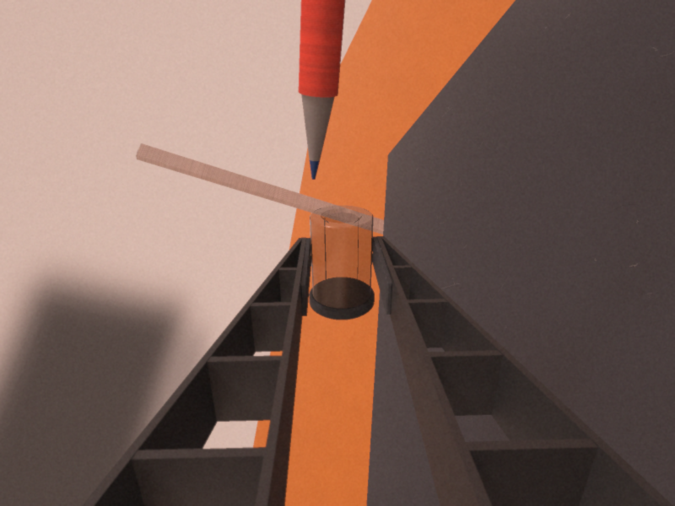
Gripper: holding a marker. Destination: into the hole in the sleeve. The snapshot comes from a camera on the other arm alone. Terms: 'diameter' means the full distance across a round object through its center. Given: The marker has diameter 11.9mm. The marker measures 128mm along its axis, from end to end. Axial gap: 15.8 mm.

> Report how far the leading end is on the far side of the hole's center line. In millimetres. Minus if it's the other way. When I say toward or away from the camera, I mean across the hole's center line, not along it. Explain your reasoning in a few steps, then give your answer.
Leading end at [313, 179], hole at [341, 215]
Gap along the axis ≈ 15.8 mm
Pushed straight in, it lands at [315, 223]
Its miss has a component of 7.4 px to the near side
Scale that way ≈ 0.99 px/mm
Offset = 7.4 / 0.99 = 7.5 mm
So: -7.5
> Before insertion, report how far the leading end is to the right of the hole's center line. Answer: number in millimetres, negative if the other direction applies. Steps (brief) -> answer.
Leading end at [313, 179], hole at [341, 215]
Gap along the axis ≈ 15.8 mm
Pushed straight in, it lands at [315, 223]
Its miss has a component of 26.5 px left
Scale that way ≈ 2.77 px/mm
Offset = 26.5 / 2.77 = 9.6 mm
So: -9.6
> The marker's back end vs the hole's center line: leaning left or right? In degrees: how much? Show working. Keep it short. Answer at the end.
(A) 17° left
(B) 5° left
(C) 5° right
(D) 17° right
Leading end at [313, 179]
30 mm back along its center line: [318, 83]
If it were straight, that would be at [310, 82]
The difference has a component of 8.8 px right
At about 3.34 px/mm, that's 8.8 / 3.34 = 2.6 mm
Its back end leans asin(2.6 / 30) = 5° that way, so its leading end points left
So: C
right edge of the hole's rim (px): [358, 215]
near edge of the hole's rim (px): [342, 221]
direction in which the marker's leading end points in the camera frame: [-0.08, 0.86, 0.51]
